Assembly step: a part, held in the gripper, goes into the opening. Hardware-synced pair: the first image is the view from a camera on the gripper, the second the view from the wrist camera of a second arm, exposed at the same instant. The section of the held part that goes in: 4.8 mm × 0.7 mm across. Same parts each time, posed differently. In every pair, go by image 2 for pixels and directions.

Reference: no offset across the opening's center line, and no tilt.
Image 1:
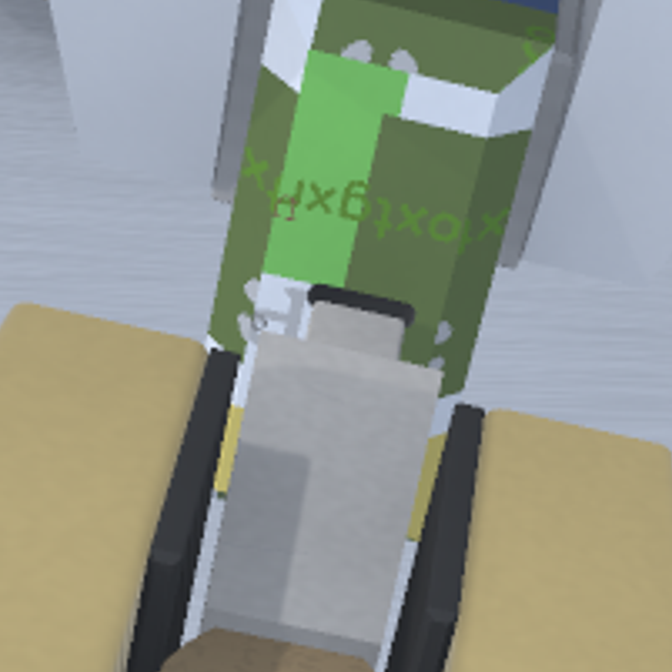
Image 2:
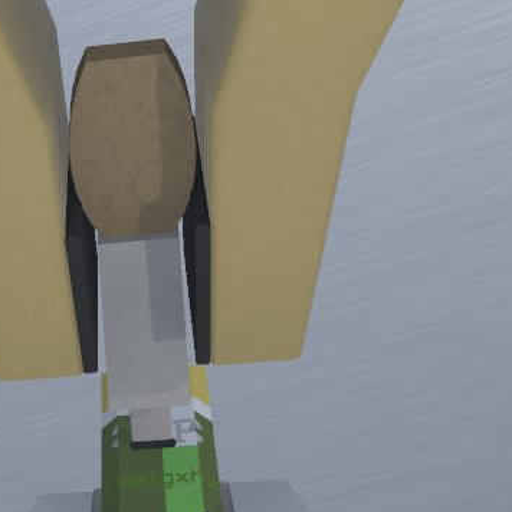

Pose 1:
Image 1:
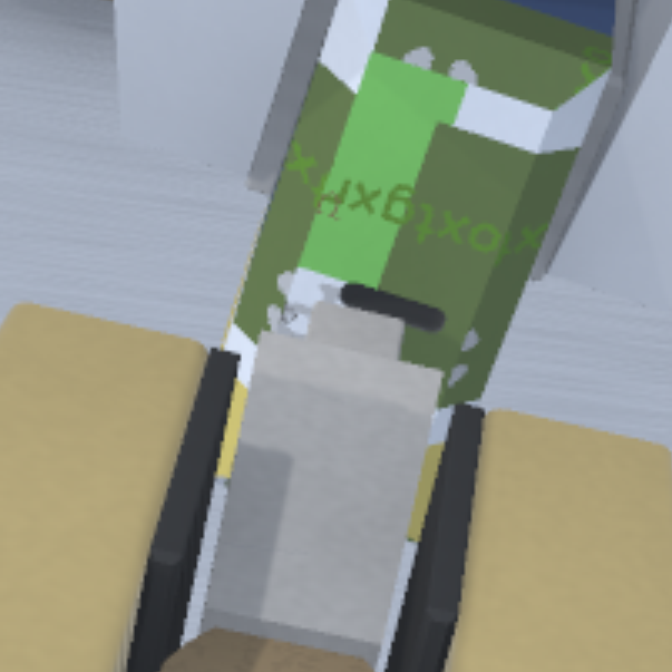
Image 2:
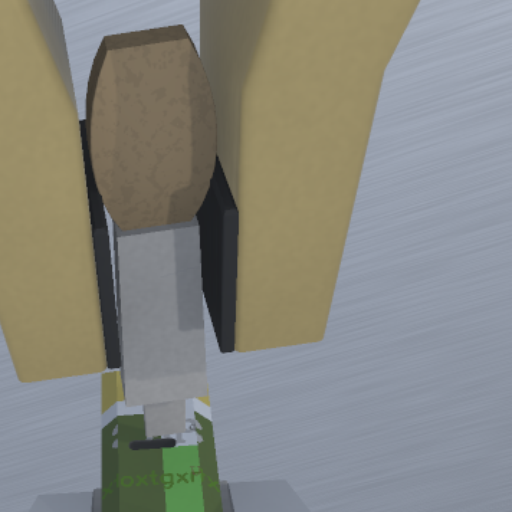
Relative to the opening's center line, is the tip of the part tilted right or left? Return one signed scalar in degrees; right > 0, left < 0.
0

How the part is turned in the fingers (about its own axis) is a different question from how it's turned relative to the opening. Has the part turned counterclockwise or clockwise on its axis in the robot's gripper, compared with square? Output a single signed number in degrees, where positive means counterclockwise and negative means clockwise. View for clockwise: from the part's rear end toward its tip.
0

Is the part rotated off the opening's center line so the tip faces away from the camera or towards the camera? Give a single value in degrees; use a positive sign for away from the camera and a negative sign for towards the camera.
0

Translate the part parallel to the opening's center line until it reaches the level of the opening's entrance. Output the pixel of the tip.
(166, 443)

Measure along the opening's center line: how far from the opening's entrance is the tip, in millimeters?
1.8 mm

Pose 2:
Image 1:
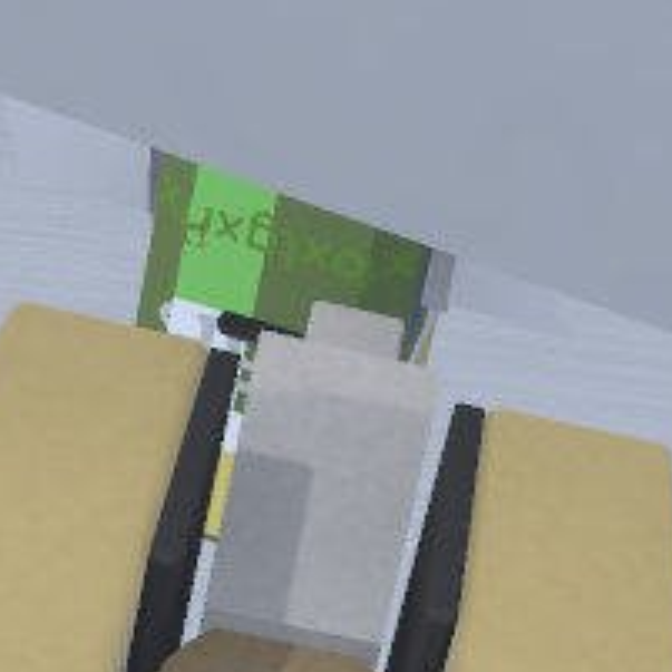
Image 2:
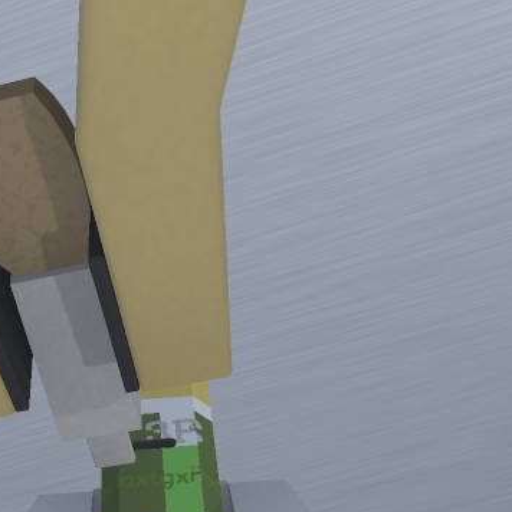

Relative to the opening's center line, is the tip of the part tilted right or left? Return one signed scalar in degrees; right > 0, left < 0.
8

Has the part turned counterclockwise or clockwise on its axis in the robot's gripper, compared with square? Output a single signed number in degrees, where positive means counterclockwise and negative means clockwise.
0

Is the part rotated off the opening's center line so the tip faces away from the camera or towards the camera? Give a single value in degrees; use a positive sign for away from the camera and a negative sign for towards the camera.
0

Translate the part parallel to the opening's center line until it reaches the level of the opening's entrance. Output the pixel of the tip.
(116, 465)

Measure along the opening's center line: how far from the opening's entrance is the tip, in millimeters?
0.5 mm

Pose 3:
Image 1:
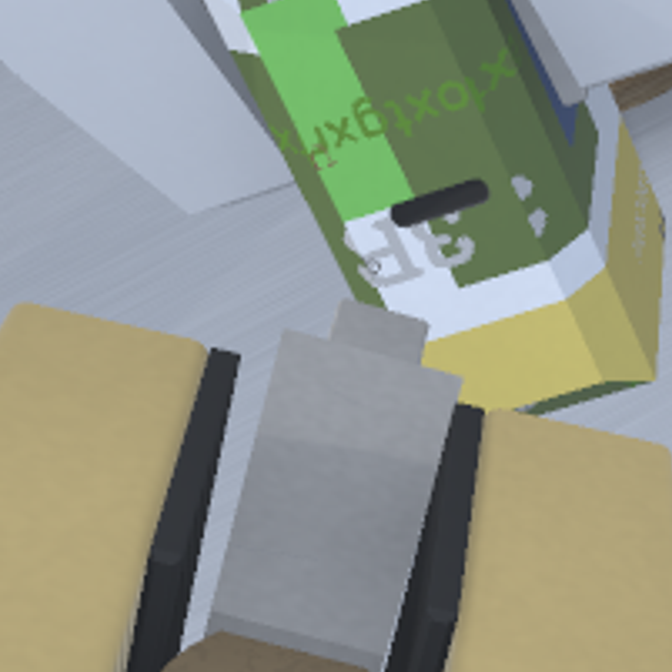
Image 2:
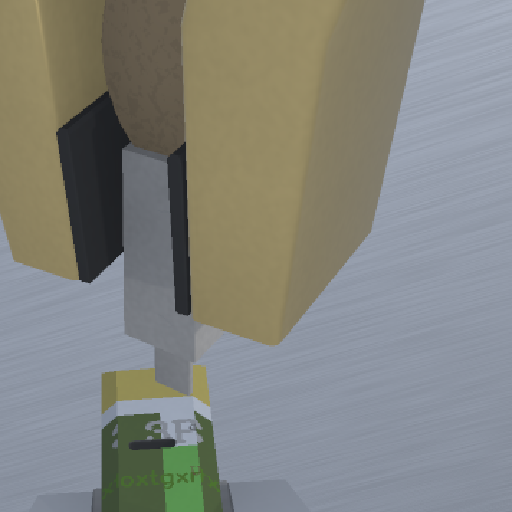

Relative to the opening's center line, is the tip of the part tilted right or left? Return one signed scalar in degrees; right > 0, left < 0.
-1

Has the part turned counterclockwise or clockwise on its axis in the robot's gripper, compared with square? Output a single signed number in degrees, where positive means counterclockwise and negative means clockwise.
-2

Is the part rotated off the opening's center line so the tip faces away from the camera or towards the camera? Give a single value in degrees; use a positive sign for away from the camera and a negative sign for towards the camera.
0

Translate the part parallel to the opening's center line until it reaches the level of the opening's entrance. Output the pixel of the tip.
(175, 434)

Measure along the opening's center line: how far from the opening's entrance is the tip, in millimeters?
7.8 mm

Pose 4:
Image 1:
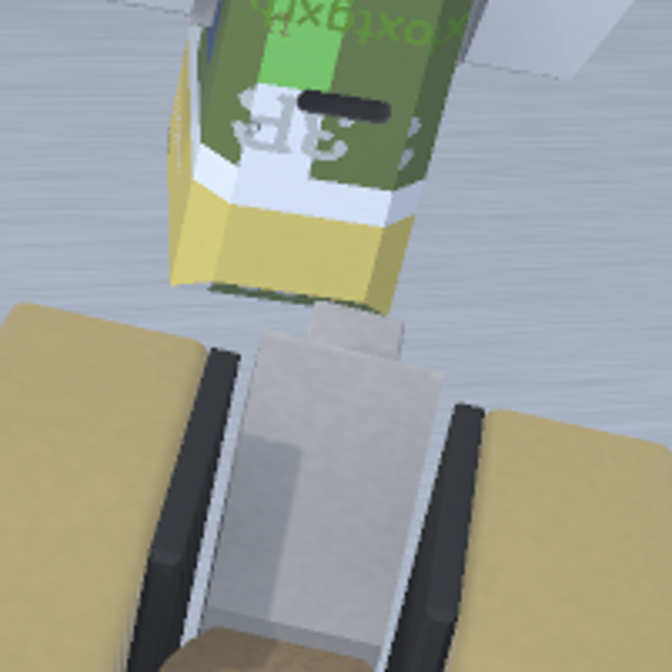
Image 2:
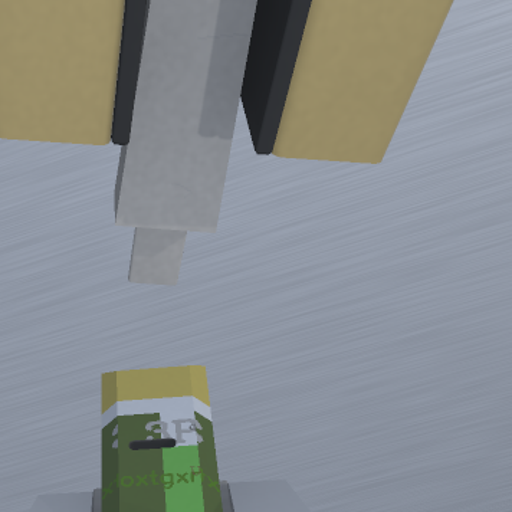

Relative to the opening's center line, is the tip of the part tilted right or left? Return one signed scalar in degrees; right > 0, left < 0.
-11

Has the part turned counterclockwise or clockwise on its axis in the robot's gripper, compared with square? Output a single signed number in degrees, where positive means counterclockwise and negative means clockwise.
-1

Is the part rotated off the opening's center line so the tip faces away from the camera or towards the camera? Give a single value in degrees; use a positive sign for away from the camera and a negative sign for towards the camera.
1

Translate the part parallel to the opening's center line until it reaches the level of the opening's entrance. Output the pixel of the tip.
(161, 451)

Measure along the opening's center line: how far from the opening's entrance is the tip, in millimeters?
24.4 mm
